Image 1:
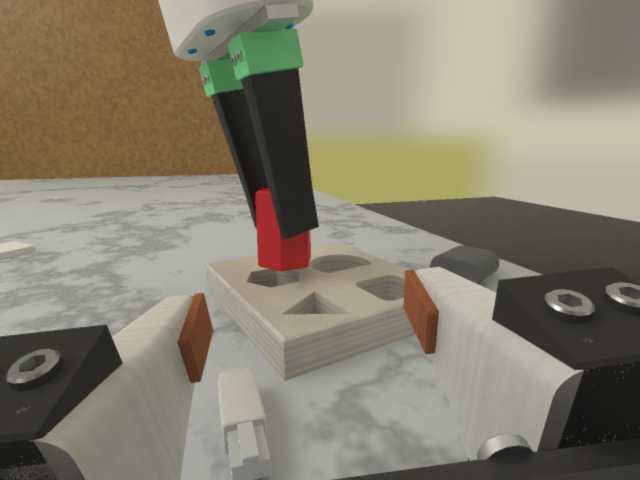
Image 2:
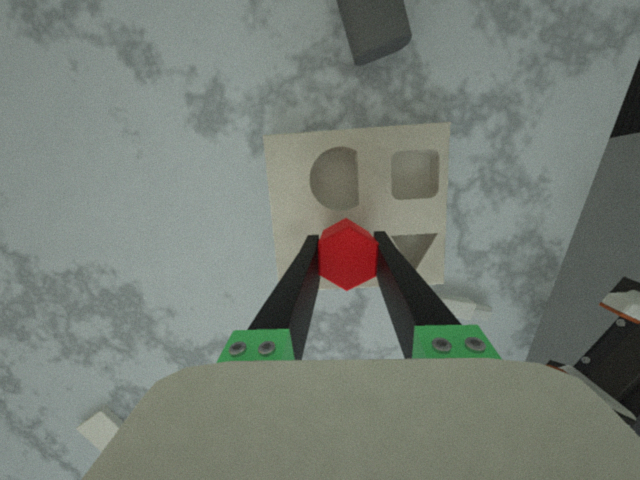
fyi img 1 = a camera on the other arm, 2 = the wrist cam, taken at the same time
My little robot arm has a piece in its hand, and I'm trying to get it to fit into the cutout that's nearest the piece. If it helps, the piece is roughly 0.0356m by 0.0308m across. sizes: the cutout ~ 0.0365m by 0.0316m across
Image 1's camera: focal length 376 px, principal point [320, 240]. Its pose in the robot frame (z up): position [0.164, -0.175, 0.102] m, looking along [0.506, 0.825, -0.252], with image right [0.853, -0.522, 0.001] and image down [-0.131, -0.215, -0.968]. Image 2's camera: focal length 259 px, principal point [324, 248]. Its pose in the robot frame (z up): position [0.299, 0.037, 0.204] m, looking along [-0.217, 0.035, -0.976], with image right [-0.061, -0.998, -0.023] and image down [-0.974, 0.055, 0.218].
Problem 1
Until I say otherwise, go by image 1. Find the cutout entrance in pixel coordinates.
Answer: [273, 276]
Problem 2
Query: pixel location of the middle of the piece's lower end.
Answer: [285, 263]
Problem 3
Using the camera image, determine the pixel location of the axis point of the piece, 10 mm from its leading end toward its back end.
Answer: [285, 248]
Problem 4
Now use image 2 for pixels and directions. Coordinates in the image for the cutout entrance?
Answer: [343, 251]
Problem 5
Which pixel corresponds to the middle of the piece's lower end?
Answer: [345, 243]
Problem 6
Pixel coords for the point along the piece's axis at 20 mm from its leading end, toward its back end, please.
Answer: [346, 249]
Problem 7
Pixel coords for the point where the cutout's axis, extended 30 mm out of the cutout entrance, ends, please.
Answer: [346, 262]
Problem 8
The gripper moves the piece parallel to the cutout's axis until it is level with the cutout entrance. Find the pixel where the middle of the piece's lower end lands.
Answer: [344, 241]
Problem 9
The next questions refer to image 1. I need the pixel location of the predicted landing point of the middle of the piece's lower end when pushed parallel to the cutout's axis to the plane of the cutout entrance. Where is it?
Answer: [285, 274]
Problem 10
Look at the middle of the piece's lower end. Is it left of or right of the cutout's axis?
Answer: Right
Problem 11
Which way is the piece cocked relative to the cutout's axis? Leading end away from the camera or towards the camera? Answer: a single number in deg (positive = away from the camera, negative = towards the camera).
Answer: -1.5
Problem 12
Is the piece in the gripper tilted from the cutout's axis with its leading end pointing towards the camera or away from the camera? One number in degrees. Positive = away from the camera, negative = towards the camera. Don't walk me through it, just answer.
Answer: -1.5
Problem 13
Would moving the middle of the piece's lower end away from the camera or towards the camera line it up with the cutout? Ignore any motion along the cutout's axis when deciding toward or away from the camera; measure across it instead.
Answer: Towards
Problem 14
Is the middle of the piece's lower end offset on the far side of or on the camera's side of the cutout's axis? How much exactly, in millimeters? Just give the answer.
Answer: 2.5 mm to the far side
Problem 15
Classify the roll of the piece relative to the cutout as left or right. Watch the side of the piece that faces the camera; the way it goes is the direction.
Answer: Left
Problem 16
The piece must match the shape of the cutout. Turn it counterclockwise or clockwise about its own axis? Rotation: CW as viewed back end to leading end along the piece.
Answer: Counterclockwise
